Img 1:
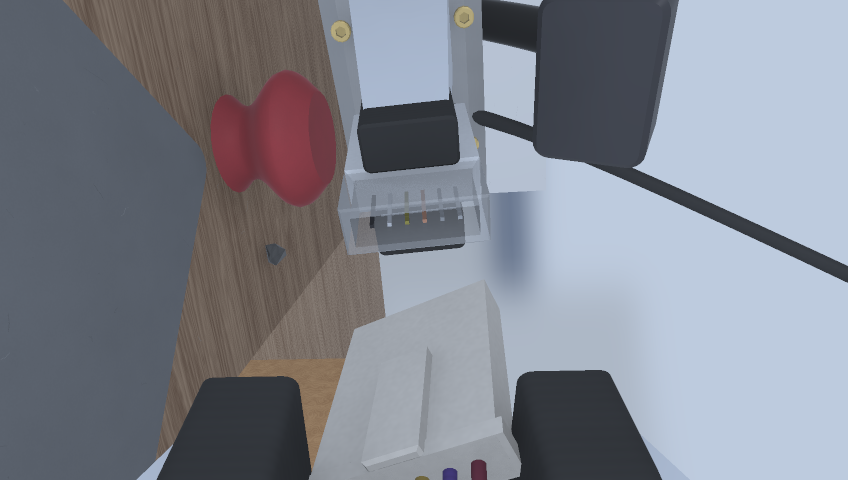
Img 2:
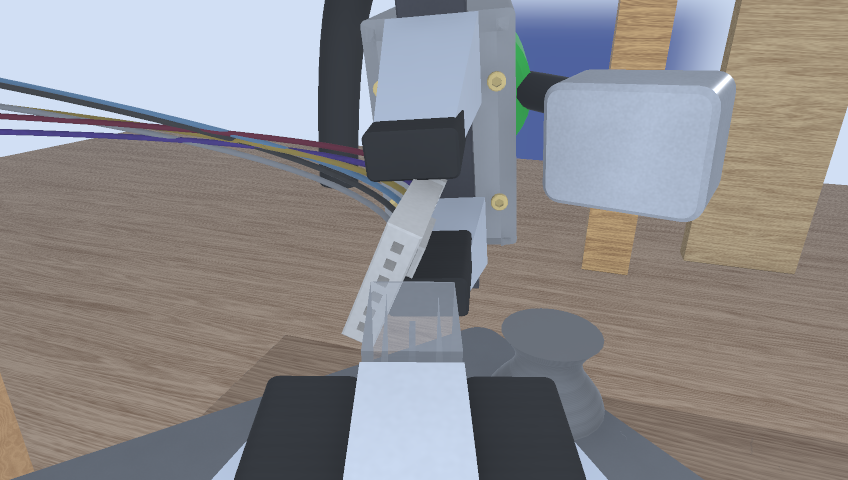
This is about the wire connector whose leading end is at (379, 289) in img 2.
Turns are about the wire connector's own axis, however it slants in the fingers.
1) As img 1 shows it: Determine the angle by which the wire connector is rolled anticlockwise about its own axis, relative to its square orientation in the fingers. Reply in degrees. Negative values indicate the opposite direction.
27
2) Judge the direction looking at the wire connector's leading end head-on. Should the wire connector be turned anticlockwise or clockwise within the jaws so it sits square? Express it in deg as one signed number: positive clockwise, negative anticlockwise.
-27
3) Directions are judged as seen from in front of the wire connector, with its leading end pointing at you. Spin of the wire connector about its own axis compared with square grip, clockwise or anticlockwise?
clockwise
